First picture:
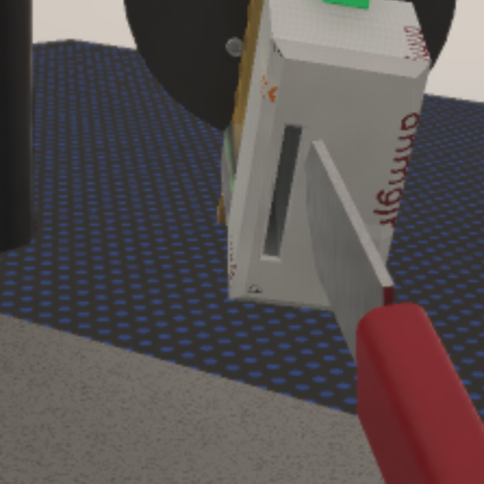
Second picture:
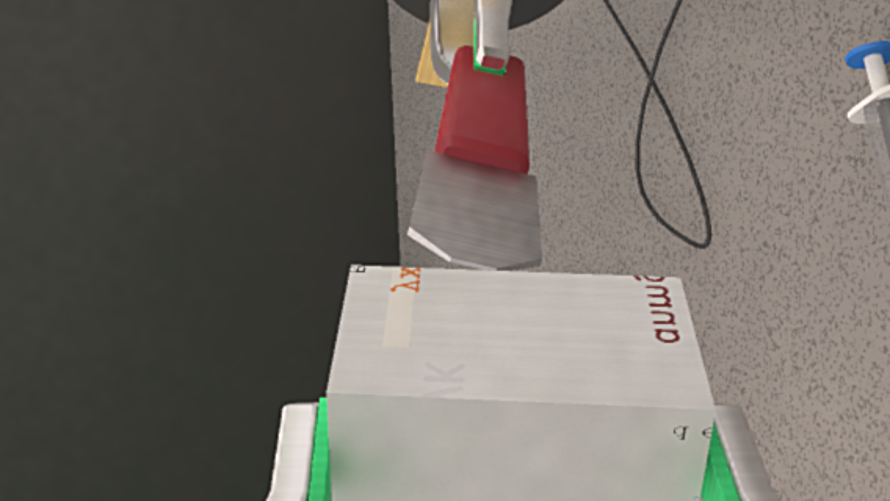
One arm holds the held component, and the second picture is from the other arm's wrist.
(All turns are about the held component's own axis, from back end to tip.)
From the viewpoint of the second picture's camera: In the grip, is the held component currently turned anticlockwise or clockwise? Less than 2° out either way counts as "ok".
ok
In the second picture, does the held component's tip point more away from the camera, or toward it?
Toward
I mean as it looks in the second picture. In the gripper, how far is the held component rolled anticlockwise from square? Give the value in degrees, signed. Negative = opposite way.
1.0
